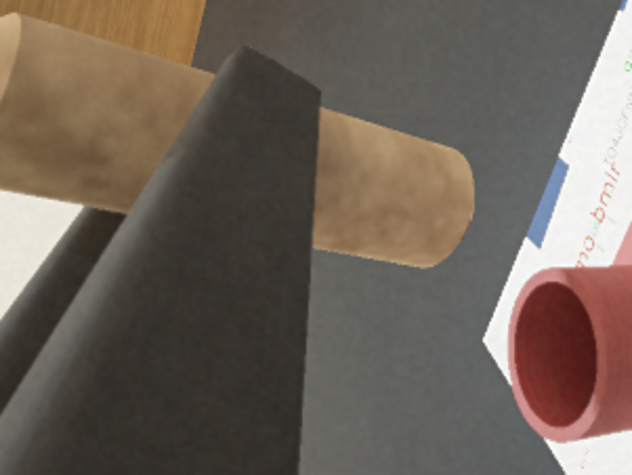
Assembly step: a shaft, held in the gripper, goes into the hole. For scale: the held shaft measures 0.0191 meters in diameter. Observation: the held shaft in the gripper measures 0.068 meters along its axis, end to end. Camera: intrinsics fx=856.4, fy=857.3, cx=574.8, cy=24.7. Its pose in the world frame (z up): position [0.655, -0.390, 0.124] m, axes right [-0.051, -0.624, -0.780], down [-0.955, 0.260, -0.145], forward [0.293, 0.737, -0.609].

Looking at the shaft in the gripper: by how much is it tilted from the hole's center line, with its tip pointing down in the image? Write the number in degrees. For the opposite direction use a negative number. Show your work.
Tip at [443, 208]
50 mm back along its center line: [128, 130]
If it were straight, that would be at [95, 202]
The difference has a component of 65.2 px up in the image
At about 8.17 px/mm, that's 65.2 / 8.17 = 8.0 mm
Its rear end leans asin(8.0 / 50) = 9° that way, so its tip points down in the image
Answer: 9

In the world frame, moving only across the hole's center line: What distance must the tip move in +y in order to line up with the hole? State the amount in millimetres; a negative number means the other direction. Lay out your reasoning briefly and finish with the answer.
Move down in the image ≈ 21.5 mm, along [-1.00, 0.02, 0.00]
Move away from the camera ≈ -20.0 mm, along [0.02, 1.00, 0.00]
y: 21.5 × 0.02 + -20.0 × 1.0 = -19.6 mm
Answer: -19.6

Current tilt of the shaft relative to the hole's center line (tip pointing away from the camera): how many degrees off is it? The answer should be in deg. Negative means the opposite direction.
9

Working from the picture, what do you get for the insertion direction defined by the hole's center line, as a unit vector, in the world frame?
[0.00, 0.00, -1.00]

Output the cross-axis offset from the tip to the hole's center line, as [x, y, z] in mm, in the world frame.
[-21.9, -19.6, 0.0]

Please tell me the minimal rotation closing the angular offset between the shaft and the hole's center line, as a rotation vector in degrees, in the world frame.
[-9, -9, 0]

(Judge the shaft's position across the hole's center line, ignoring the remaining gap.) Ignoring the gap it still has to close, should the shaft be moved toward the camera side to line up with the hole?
Yes

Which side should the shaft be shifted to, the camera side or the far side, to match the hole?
The camera side, 20.0 mm.
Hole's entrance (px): [553, 352]
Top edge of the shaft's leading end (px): [448, 162]
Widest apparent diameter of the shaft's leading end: 96 px
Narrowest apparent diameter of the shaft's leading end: 58 px
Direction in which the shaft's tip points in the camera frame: [0.67, 0.33, 0.67]

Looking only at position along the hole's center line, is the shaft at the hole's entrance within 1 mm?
No
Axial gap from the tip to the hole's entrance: 6.3 mm
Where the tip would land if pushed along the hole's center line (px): [476, 209]
